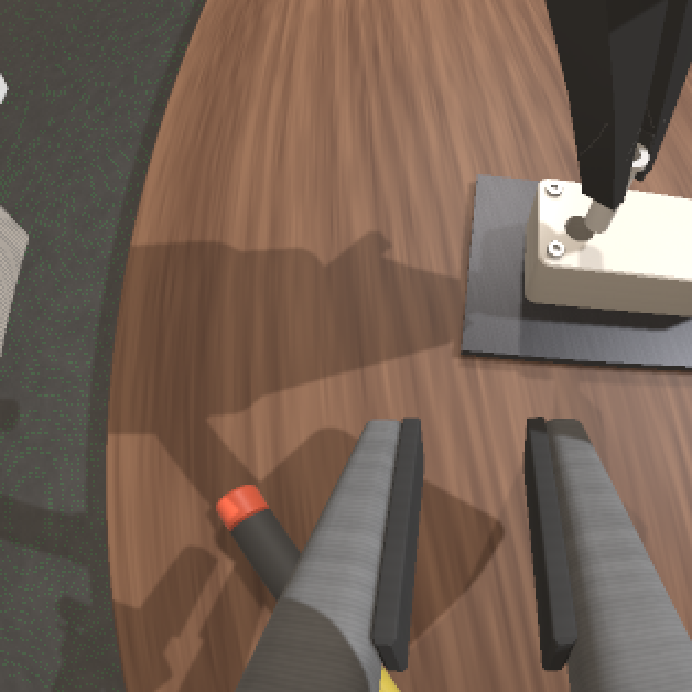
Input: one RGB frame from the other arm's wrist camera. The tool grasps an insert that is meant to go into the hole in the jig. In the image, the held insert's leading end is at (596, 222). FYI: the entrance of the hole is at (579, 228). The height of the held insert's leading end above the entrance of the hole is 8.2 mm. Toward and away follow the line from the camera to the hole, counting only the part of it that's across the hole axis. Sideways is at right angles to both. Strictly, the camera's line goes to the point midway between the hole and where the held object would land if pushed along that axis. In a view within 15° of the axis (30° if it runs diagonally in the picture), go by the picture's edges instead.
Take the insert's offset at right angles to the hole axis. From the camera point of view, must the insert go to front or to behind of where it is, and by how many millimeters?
To behind, 1.5 mm
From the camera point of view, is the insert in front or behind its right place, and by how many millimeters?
In front, 1.5 mm
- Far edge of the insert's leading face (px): (600, 213)
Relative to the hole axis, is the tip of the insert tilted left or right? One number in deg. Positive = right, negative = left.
0
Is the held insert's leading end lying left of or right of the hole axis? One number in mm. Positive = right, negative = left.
4.1
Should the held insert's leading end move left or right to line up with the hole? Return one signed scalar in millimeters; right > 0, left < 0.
-4.1
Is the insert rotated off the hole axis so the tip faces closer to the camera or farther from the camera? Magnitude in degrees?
0°
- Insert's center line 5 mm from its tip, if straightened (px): (601, 213)
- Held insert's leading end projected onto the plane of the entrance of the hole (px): (589, 237)
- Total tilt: 0°
